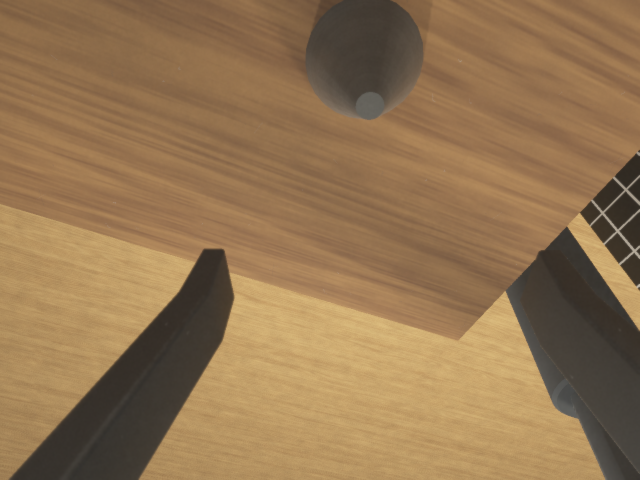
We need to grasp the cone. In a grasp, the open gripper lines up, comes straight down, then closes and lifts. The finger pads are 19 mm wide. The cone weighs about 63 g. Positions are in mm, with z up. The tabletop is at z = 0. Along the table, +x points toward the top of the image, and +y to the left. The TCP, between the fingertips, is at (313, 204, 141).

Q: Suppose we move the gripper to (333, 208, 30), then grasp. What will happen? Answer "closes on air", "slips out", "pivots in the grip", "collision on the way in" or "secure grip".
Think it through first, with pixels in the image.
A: Open fingertips: (265, 75) and (447, 72)
Their height above the table: 30 mm
Way in: clear.
The fingers overlap it by 30 mm from their tips.
Width at the pads: 35 mm
Once gripped, the pads press on it about 20° from head-on.
Weight: about 63 g
Center of mass: (365, 73), 3 mm horizontally from the middle of where it's gripped
The pads can hold that.
Answer: secure grip
